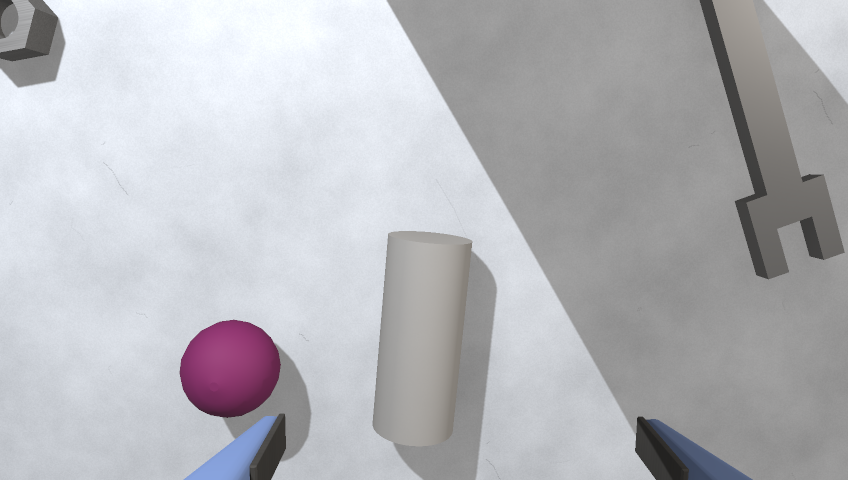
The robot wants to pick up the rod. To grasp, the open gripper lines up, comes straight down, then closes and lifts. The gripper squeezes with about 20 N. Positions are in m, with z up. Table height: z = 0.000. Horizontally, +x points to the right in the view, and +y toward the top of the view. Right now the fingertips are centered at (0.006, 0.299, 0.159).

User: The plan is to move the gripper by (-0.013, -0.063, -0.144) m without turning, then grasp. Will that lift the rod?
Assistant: Yes

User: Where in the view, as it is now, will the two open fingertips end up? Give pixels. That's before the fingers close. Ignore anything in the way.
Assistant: (332, 412) and (497, 414)

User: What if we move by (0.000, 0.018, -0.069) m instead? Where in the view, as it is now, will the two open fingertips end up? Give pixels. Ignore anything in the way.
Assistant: (330, 292) and (565, 294)

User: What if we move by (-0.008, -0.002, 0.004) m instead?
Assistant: (247, 445) and (607, 448)

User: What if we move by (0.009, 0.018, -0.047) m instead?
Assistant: (346, 307) and (610, 309)

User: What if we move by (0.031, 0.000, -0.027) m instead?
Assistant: (414, 385) and (705, 388)
